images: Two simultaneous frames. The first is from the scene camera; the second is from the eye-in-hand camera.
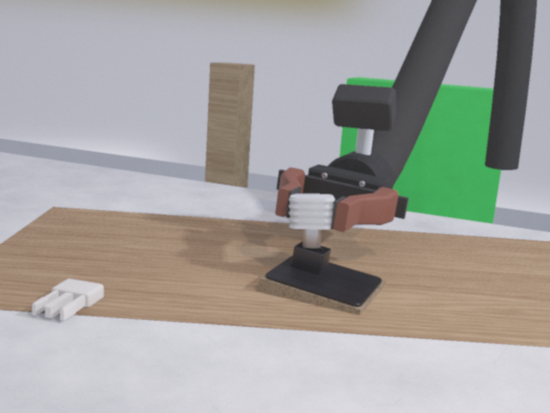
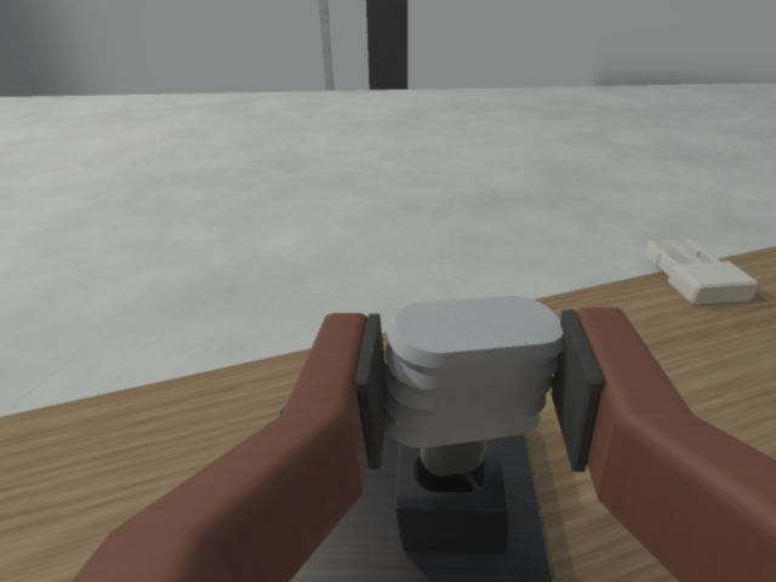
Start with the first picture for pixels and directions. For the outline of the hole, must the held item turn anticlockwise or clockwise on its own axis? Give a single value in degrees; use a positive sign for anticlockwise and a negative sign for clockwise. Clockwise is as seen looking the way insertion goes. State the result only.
-17
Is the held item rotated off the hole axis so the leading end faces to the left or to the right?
right
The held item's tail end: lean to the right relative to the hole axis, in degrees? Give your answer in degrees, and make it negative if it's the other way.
-10
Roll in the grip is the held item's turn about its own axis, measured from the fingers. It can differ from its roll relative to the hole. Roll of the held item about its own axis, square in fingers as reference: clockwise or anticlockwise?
anticlockwise
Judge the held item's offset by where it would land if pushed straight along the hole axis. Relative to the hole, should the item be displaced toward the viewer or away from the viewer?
Away from the viewer
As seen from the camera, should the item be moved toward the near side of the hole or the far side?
far
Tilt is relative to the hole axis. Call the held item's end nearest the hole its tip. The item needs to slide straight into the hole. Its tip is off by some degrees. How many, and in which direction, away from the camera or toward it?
3 degrees, toward the camera.
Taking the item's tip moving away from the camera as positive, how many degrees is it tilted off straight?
-3°
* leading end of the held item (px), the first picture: (311, 246)
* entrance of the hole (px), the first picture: (312, 247)
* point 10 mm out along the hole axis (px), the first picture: (315, 235)
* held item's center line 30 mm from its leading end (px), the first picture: (311, 208)
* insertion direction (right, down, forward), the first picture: [-0.15, 0.95, 0.27]
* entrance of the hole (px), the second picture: (449, 470)
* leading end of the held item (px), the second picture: (450, 457)
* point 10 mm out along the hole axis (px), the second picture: (447, 440)
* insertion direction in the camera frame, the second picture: [0.11, 0.84, 0.53]
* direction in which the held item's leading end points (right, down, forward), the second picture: [-0.07, 0.83, 0.55]
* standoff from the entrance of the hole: 0.0014 m
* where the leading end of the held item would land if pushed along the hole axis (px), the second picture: (450, 461)
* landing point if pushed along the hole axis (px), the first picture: (311, 248)
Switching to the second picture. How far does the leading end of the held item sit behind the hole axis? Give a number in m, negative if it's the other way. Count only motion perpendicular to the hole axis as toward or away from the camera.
0.0025
